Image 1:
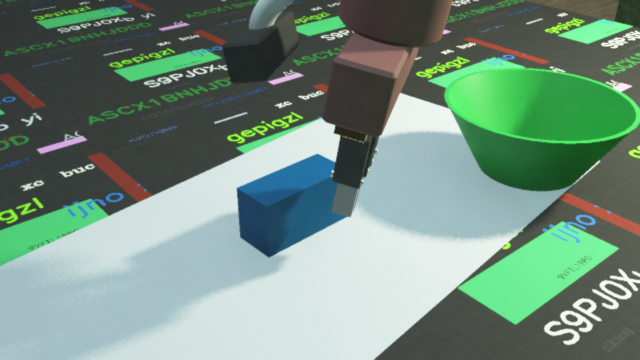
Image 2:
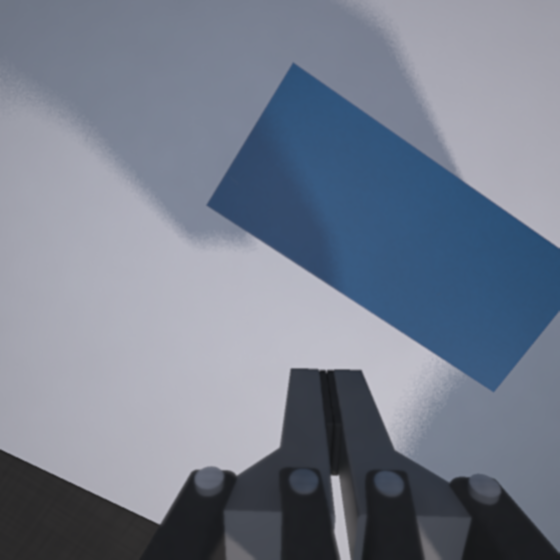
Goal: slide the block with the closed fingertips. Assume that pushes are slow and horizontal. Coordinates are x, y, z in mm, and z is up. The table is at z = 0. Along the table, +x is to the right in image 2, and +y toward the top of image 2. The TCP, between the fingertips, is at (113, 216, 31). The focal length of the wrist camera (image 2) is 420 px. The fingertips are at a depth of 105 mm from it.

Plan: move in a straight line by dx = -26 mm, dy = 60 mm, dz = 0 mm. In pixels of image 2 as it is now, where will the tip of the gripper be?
(213, 139)

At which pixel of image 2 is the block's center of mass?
(379, 231)

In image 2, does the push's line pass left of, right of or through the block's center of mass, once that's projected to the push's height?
Left of it

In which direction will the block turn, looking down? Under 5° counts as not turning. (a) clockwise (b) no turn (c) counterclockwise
a
